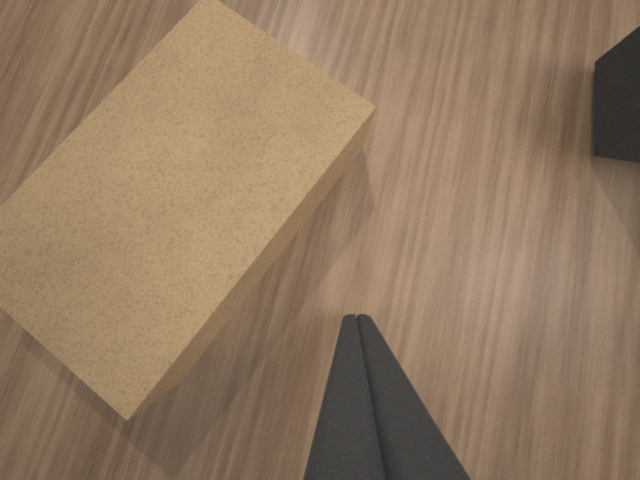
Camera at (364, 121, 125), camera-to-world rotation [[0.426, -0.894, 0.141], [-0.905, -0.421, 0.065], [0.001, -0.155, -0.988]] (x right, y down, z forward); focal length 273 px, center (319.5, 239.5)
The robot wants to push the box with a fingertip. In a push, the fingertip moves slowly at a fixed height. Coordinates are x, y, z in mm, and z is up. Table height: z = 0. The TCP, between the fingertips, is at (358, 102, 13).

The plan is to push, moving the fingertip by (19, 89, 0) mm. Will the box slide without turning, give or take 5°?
Yes

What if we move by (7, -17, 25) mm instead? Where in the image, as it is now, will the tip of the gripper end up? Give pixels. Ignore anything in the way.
(425, 330)
